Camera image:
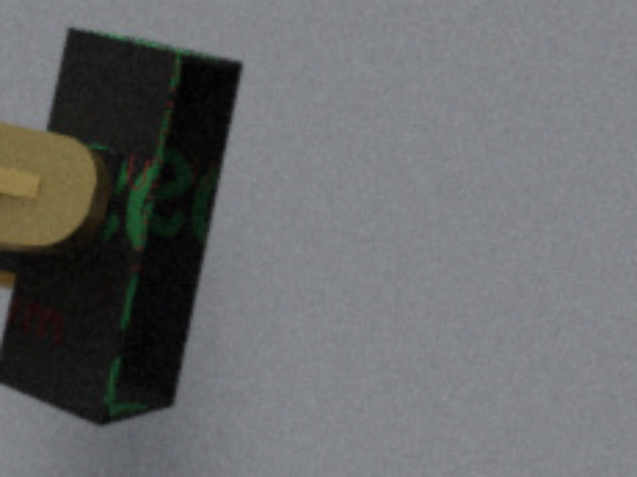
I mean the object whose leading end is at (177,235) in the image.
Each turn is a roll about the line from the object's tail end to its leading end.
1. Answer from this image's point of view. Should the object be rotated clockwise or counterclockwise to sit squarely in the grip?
Clockwise
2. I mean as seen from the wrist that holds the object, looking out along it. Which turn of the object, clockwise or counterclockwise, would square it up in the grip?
Counterclockwise
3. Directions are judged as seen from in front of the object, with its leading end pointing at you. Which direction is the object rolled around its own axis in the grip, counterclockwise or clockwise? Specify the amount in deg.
Counterclockwise, 17.0°
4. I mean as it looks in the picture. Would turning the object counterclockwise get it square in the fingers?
No
